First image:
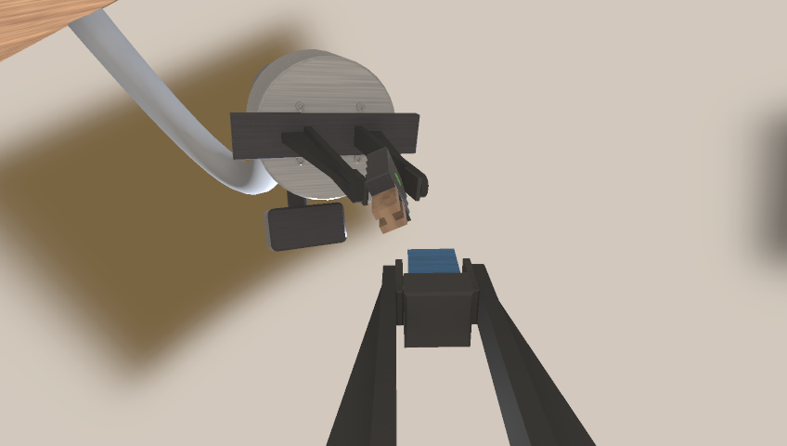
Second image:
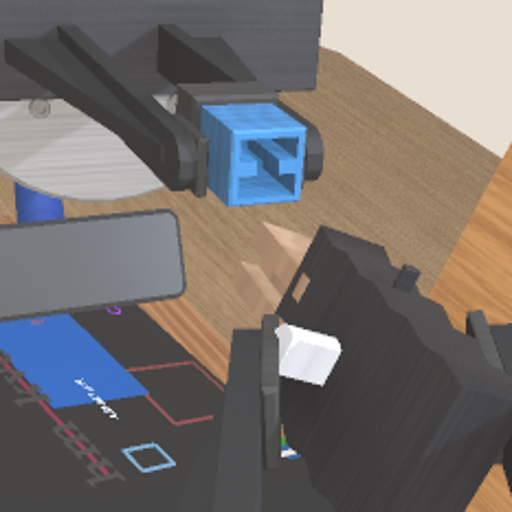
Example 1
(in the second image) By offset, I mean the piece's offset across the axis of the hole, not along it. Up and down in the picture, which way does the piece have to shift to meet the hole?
Up

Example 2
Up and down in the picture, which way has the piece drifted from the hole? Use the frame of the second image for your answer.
Down

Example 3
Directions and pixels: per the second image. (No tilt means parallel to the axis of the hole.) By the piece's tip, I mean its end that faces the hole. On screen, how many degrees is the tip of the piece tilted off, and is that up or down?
3°, up

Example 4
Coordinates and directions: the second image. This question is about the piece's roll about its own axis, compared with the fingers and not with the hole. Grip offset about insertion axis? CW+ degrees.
+29°

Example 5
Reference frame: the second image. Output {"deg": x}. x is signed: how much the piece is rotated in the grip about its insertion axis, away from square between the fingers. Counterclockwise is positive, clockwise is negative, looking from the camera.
{"deg": -29}

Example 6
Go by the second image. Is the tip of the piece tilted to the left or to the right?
The tip is tilted to the right.

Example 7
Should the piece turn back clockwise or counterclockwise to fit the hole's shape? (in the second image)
counterclockwise

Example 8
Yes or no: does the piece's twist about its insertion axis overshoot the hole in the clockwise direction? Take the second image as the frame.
Yes

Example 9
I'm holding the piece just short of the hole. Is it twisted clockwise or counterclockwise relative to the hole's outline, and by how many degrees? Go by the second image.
Clockwise, 22 degrees.

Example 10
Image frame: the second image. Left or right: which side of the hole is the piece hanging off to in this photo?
left

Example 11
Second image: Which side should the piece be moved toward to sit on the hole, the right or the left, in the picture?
right

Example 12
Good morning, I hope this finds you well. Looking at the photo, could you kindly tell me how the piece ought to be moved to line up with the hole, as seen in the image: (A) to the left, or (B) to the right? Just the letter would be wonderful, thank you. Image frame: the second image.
B
